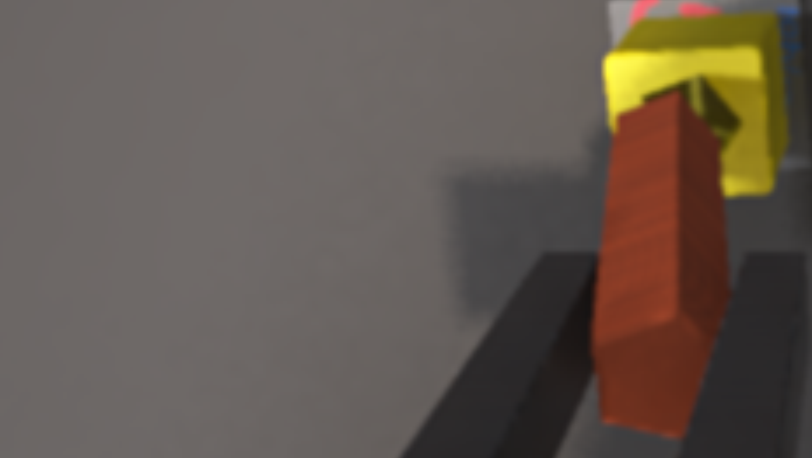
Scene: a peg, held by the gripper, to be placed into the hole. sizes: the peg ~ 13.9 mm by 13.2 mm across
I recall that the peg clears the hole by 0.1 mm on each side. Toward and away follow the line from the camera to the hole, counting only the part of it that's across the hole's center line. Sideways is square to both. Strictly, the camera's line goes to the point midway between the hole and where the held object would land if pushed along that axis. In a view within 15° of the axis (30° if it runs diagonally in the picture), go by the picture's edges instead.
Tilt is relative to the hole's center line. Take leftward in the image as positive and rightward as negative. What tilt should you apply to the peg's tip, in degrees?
-8°
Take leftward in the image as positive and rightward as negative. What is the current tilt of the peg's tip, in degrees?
8°
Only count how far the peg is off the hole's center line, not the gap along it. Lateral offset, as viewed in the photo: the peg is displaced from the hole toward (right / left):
Left
